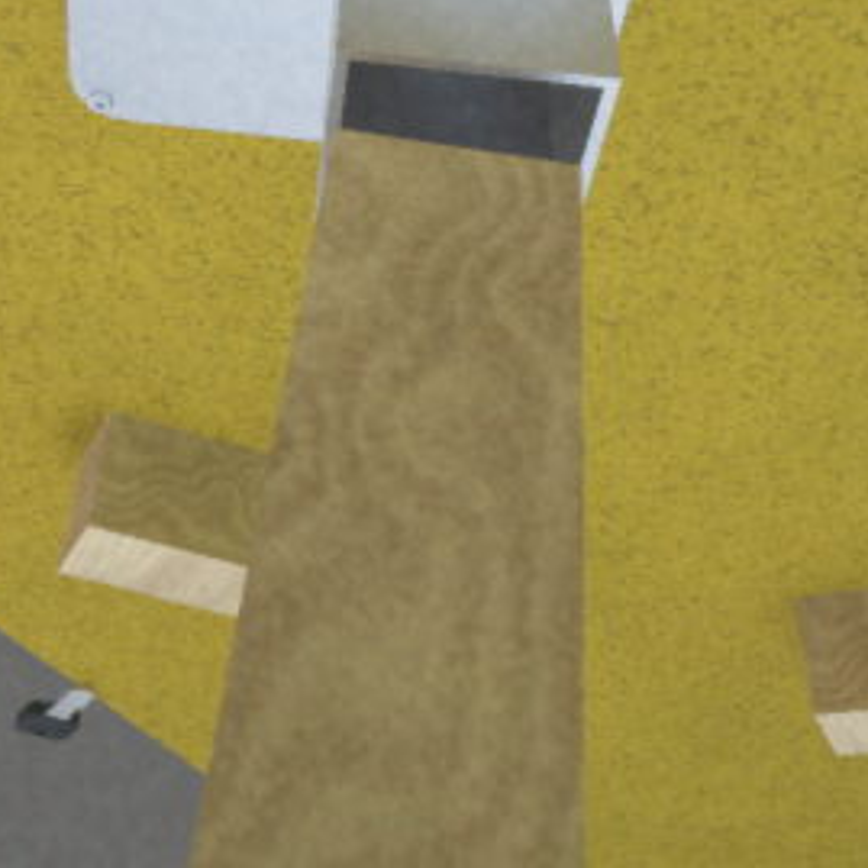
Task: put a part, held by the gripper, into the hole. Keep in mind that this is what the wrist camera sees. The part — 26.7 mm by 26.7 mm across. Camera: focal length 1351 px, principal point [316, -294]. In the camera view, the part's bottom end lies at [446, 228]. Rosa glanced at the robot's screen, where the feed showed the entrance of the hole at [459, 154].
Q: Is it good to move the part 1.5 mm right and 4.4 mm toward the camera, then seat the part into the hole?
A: Not yet. Swing the part's back end 5 deg right and 4 deg away from the camera, pivoting on its tip. Twist it 3 deg clockwise, as seen from its back end. Then make that move, and guide it straight in.
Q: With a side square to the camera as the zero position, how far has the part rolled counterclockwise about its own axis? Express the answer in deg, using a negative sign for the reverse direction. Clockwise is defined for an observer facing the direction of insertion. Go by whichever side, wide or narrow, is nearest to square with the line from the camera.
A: -1
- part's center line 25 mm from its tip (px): [425, 443]
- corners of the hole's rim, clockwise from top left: [348, 59], [604, 87], [559, 239], [328, 213]
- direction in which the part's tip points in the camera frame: [0.16, -0.51, 0.84]
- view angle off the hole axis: 53 deg
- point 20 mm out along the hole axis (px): [461, 317]
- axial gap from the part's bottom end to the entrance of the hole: 6.6 mm
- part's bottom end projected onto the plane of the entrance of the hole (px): [446, 177]
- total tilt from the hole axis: 6 deg
